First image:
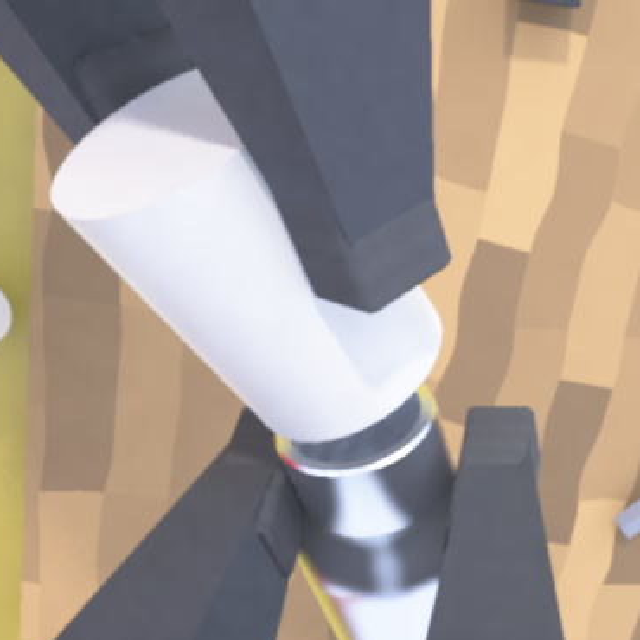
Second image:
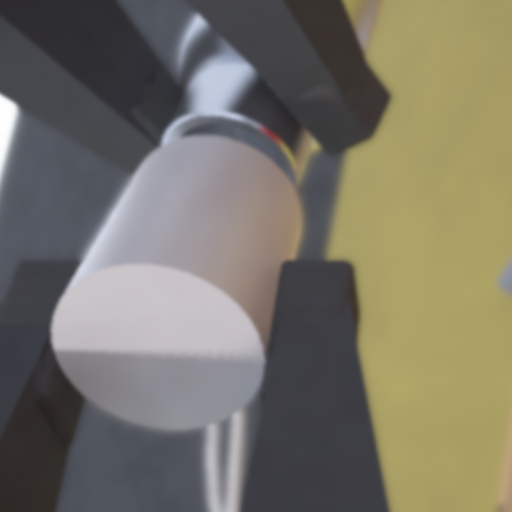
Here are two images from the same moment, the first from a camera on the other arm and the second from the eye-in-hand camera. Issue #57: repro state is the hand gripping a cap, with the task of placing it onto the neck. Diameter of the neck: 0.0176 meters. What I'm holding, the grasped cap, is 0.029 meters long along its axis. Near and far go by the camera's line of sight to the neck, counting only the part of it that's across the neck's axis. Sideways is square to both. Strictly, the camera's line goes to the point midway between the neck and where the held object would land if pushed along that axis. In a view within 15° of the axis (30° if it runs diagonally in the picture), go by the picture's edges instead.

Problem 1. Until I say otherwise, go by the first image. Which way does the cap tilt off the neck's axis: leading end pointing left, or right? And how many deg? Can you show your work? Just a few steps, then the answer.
Leading end at (351, 364)
20 mm back along its center line: (233, 215)
If it were straight, that would be at (288, 192)
The difference has a component of 60.4 px left
At about 11.71 px/mm, that's 60.4 / 11.71 = 5.2 mm
Its back end leans asin(5.2 / 20) = 15° that way, so its leading end points right
Final answer: Right, 15°

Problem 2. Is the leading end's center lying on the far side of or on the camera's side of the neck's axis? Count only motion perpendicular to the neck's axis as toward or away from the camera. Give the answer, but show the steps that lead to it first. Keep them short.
The first image: leading end at (351, 364), neck at (355, 416)
The second image: leading end at (217, 212), neck at (229, 169)
Let g be the gap along the axis, d the offset away from the first image's camera, and s the offset to the right in the first image
s ≈ 1.5 mm
In the first image it looks 5.3 mm out along the axis: 0.78 g + 0.62 d - 0.01 s = 5.3
In the second image it looks 0.7 mm across the axis (right is positive): 1.0 d - 0.05 s = 0.7
Solving: g = 6.2 mm, d = 0.8 mm
Final answer: Far side

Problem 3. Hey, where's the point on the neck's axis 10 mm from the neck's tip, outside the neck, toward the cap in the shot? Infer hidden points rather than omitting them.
(327, 344)

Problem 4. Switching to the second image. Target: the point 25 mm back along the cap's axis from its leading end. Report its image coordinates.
(167, 331)

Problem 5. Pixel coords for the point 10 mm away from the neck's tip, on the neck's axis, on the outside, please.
(207, 223)

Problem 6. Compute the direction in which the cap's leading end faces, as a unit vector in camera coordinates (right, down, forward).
[0.00, -0.59, 0.81]

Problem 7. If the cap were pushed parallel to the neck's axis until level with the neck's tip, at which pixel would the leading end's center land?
(231, 179)

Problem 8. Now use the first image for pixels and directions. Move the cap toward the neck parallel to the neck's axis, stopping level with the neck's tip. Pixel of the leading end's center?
(367, 408)
